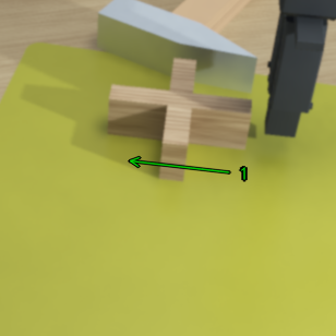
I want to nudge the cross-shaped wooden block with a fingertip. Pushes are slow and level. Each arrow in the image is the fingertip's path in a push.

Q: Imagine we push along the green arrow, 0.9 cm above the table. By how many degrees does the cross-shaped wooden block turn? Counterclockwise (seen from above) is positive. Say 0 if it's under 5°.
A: -44
